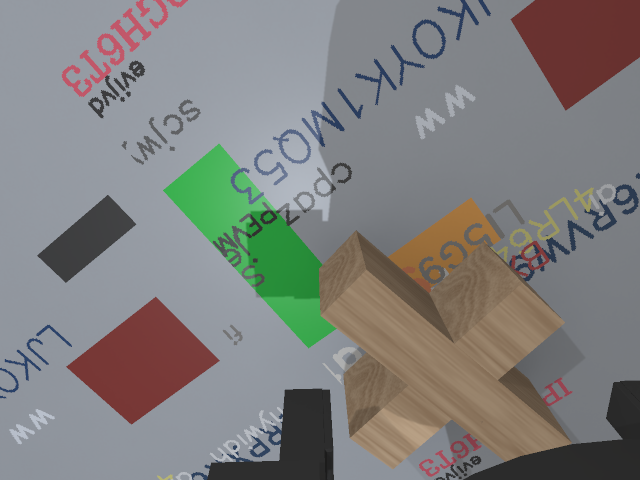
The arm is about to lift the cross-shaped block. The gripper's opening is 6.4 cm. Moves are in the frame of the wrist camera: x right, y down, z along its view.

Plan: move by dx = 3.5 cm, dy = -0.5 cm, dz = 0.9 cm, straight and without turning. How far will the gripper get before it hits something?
All the way

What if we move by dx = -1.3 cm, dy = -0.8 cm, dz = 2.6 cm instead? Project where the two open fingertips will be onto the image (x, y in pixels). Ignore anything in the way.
[280, 347] and [507, 341]

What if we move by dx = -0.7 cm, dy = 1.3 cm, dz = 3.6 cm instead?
[304, 409] and [518, 404]
